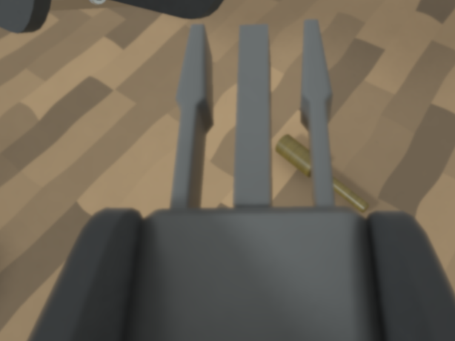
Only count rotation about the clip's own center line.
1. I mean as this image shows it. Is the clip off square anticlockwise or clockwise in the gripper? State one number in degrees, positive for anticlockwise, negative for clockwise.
4
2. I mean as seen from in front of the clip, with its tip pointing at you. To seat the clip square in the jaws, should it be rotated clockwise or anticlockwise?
anticlockwise
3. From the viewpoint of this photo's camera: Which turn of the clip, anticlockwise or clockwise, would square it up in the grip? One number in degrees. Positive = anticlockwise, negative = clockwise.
-4
